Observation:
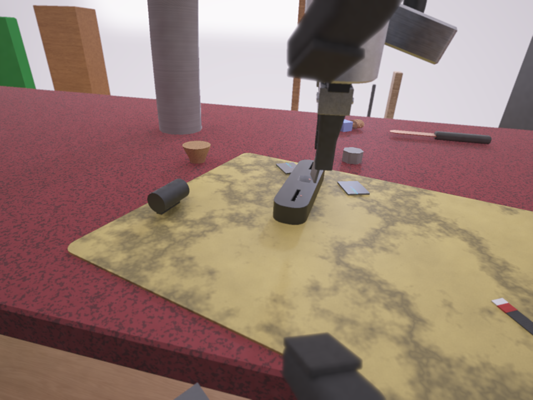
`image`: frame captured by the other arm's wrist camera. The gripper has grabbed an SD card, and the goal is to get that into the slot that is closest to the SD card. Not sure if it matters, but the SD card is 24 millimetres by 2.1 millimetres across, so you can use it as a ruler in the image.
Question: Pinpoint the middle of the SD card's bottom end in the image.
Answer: (312, 178)

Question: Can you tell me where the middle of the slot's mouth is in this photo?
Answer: (295, 195)

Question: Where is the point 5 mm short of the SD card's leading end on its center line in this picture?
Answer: (314, 173)

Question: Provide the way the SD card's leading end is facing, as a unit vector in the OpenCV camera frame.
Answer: [-0.21, 0.91, 0.37]

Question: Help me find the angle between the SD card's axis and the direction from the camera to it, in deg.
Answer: 74.3°

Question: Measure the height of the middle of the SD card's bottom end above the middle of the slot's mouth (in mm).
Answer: 18.6 mm

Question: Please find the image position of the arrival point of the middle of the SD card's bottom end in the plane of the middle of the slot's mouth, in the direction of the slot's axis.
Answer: (310, 198)

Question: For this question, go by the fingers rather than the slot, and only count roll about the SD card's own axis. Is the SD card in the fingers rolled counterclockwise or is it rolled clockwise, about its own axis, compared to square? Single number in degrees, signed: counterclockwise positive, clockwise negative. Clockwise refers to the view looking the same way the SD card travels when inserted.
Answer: 4.1

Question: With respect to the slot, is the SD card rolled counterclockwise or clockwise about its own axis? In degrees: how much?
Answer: Counterclockwise, 16.8°

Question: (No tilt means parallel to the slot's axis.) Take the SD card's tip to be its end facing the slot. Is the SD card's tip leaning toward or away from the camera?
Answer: It's leaning toward the camera.

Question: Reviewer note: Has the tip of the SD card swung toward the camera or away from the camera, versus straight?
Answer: The tip has swung 6.3° toward the camera.

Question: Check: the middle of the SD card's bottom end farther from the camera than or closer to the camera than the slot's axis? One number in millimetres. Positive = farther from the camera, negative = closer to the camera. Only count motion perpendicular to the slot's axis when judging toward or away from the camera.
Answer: -3.1

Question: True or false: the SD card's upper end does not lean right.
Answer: false
